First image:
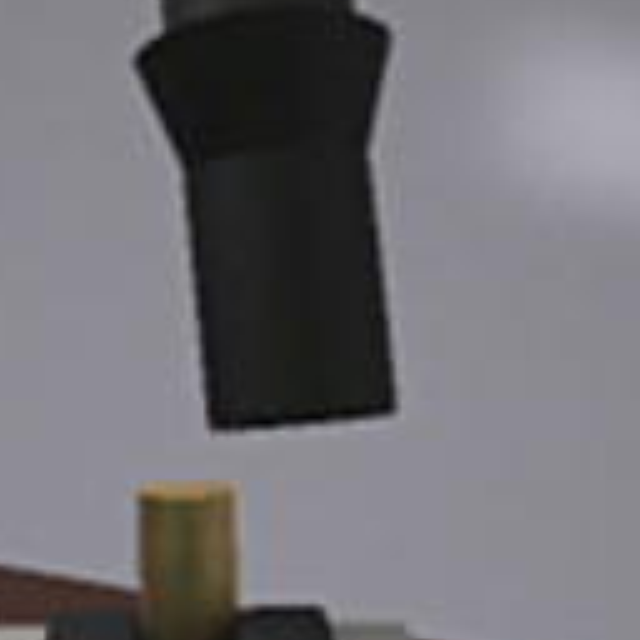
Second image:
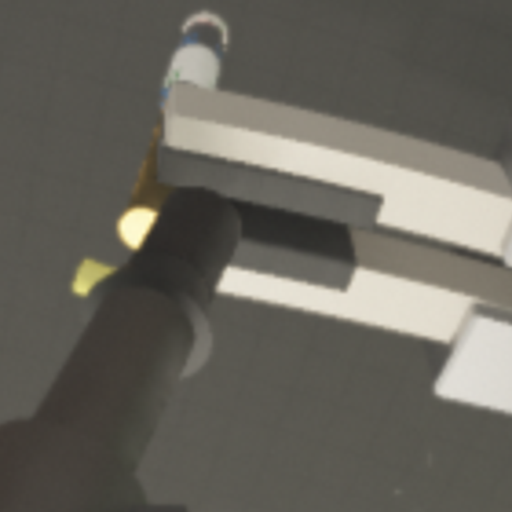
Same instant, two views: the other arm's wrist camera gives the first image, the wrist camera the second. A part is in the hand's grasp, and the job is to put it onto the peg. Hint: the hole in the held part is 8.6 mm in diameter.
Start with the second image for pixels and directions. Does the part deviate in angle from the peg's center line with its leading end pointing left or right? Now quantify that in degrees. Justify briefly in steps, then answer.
Leading end at (201,221)
50 mm back along its center line: (94,424)
If it were straight, that would be at (152,421)
The difference has a component of 54.6 px left
At about 7.65 px/mm, that's 54.6 / 7.65 = 7.1 mm
Its tail end leans asin(7.1 / 50) = 8° that way, so its leading end points right
Final answer: Right, 8°

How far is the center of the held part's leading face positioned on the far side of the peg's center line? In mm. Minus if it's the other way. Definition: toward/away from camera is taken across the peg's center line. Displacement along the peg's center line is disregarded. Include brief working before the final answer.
The second image: leading end at (201,221), peg at (143,229)
The first image: leading end at (303,423), peg at (186,489)
Let g be the gap along the axis, d the offset away from the second image's camera, and s the offset to the right in the second image
s ≈ 9.3 mm
In the second image it looks -4.5 mm out along the axis: 0.55 g + 0.84 d - 0.04 s = -4.5
In the first image it looks 4.8 mm out along the axis: 0.99 g - 0.16 s = 4.8
Solving: g = 6.4 mm, d = -9.1 mm
Final answer: -9.1

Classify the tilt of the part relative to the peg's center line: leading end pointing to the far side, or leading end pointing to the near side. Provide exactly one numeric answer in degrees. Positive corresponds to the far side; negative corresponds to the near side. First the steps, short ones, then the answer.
Leading end at (201,221)
50 mm back along its center line: (94,424)
If it were straight, that would be at (152,421)
The difference has a component of 23.5 px to the far side
At about 5.41 px/mm, that's 23.5 / 5.41 = 4.3 mm
Its tail end leans asin(4.3 / 50) = 5° that way, so its leading end points to the near side
Final answer: -5
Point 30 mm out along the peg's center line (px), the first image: (180,127)
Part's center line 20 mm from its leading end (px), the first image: (276,165)
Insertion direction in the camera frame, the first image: [0.01, 0.98, 0.21]
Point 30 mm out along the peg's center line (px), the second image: (110,329)
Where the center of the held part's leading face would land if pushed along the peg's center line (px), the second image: (205,203)
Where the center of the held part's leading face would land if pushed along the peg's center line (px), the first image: (303,507)
